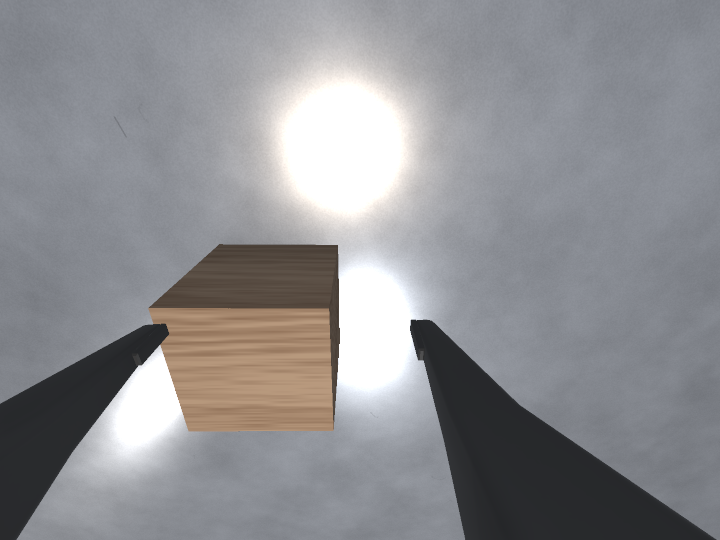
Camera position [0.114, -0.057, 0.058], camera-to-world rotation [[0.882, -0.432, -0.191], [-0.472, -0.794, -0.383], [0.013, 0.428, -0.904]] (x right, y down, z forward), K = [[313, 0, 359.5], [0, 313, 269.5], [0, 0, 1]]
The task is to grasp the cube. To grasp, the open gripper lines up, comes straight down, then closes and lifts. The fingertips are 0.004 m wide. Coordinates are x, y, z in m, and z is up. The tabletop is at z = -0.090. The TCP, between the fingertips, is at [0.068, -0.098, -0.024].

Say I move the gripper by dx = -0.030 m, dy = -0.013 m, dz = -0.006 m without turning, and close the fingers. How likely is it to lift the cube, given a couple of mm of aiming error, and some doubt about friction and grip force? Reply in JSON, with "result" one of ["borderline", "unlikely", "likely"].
{"result": "borderline"}

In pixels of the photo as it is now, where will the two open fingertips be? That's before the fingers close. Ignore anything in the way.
[141, 377] and [349, 373]

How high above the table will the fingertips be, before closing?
0.060 m

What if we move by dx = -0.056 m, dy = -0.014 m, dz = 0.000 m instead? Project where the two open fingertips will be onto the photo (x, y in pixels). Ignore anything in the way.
[78, 417] and [286, 413]

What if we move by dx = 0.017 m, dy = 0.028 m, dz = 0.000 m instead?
[142, 227] and [424, 223]
